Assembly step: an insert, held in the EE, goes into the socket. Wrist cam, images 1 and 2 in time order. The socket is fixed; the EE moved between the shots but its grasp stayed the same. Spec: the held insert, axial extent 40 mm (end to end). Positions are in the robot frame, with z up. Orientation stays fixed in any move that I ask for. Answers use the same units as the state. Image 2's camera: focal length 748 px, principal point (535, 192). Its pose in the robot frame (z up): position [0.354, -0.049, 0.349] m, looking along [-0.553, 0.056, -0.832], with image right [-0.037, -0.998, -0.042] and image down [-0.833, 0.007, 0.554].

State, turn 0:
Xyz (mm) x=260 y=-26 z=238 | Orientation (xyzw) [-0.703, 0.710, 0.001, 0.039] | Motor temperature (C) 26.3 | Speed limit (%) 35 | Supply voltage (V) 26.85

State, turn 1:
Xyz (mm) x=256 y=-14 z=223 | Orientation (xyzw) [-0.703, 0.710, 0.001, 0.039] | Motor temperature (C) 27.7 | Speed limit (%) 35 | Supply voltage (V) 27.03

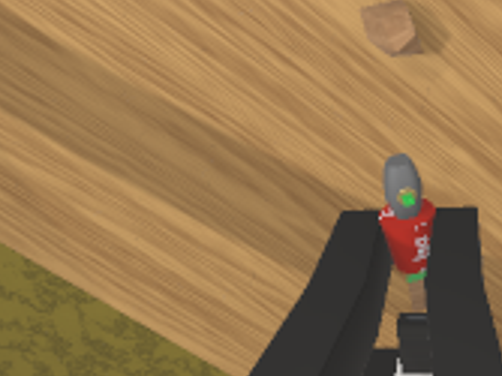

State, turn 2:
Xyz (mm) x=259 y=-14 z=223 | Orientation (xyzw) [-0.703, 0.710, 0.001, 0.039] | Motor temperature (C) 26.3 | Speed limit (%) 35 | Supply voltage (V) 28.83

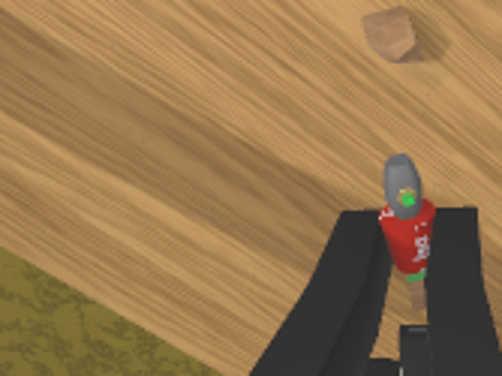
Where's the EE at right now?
x=259 y=-14 z=223

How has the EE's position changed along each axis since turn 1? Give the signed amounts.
x=3 y=0 z=0

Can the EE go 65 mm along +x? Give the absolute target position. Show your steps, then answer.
Now at x=259 y=-14 z=223
Move by x=65 y=0 z=0
x: 259 + 65 = 324
y: -14 + 0 = -14
z: 223 + 0 = 223
=> x=324 y=-14 z=223
